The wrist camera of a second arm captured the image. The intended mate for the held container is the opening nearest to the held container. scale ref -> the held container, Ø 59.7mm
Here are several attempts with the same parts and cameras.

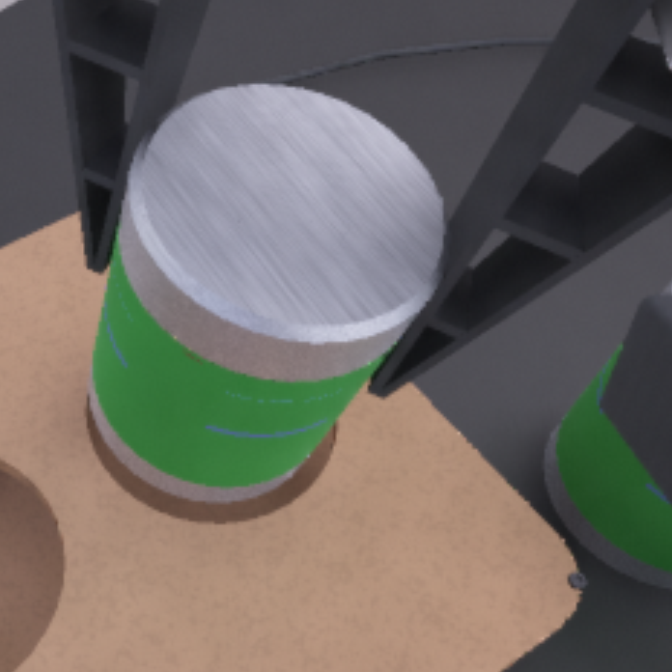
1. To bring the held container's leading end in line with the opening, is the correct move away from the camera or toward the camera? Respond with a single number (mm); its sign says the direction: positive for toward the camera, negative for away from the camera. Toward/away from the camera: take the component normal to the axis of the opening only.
0.6
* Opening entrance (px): (210, 407)

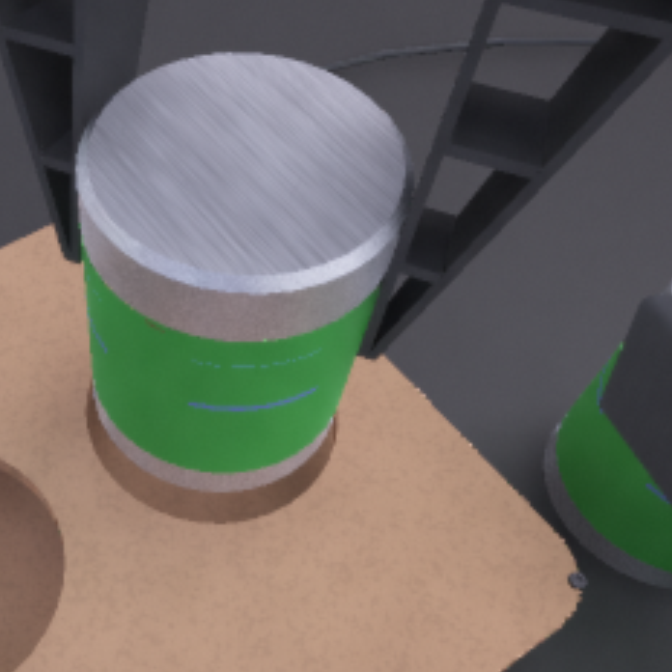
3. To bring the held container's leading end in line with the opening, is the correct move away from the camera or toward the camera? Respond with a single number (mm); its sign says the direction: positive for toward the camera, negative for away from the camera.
0.0
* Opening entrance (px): (210, 407)

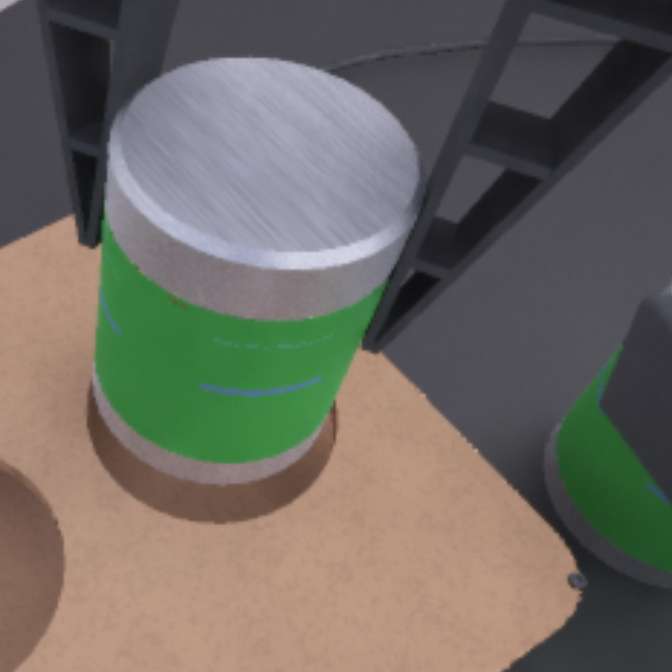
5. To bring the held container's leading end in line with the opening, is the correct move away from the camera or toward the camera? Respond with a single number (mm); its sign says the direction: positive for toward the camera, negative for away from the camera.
3.3
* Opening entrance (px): (210, 407)

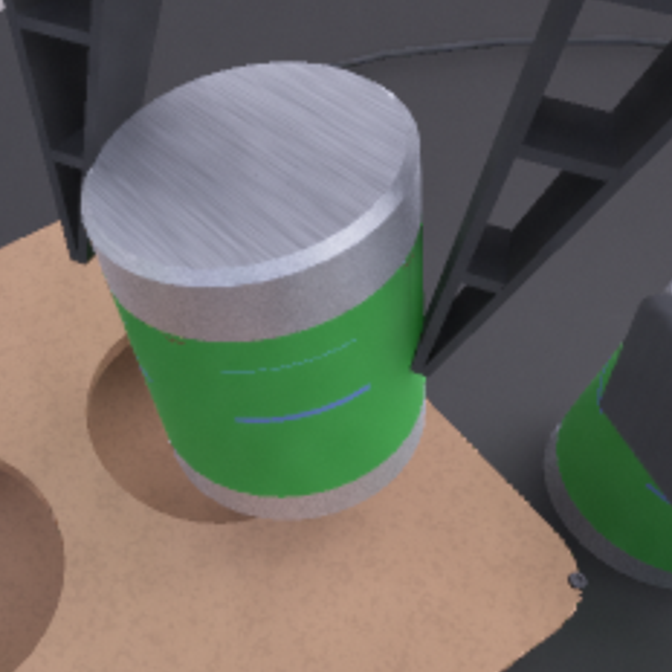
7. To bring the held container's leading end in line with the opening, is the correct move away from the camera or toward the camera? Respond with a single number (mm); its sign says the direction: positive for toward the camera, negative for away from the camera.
-5.5
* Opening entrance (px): (210, 407)

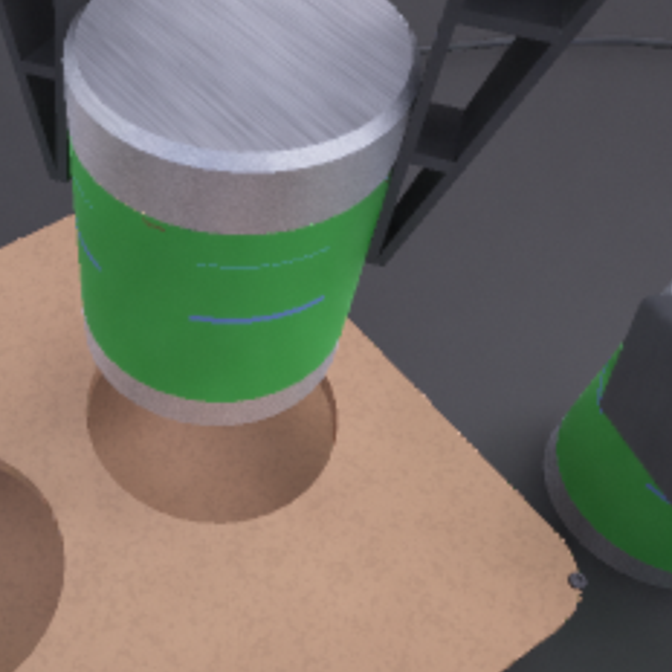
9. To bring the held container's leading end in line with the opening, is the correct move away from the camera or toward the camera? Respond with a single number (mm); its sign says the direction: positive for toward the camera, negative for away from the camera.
7.0
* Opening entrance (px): (210, 407)

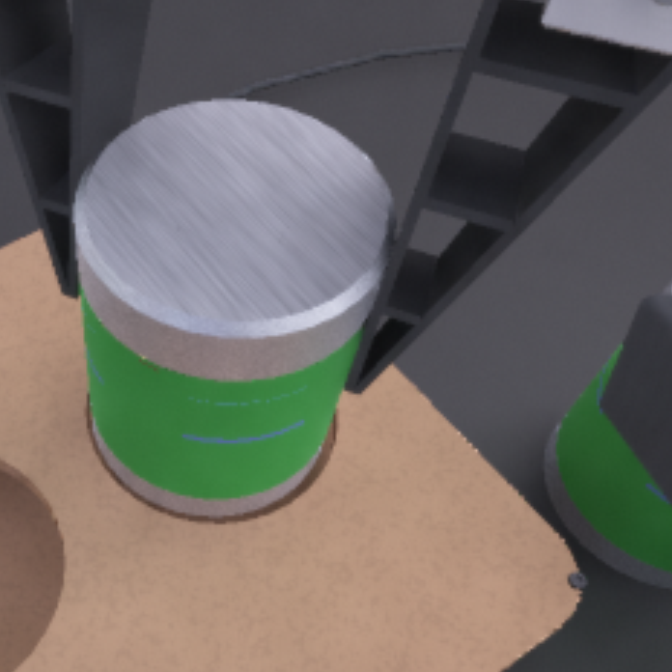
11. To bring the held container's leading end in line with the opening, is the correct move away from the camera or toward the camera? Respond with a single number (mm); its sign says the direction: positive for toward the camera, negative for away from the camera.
-1.8
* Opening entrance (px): (210, 407)

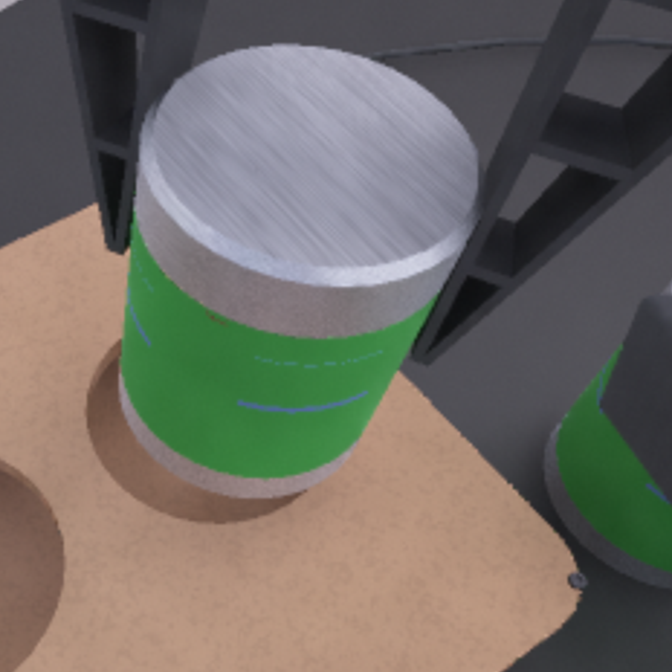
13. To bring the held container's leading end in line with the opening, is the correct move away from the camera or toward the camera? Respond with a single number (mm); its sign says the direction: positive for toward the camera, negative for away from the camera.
-2.6
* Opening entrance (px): (210, 407)

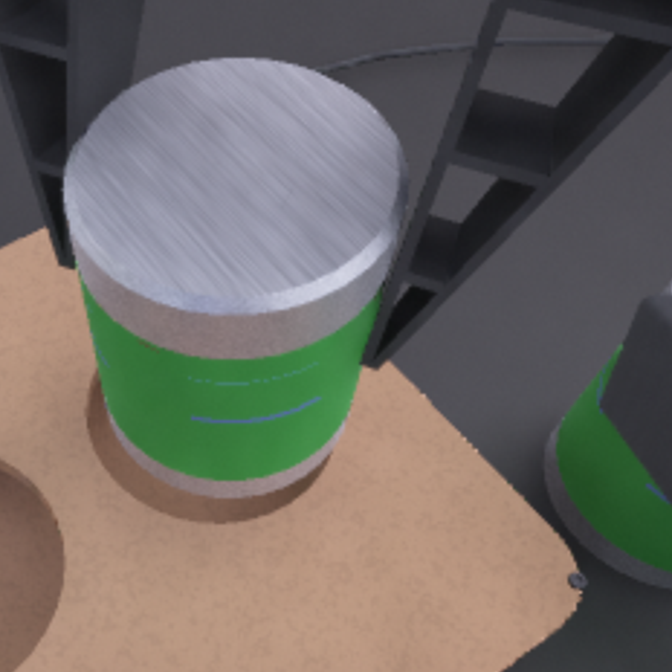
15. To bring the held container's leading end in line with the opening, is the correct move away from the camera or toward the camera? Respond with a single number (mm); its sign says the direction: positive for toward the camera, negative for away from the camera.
-1.0
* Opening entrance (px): (210, 407)
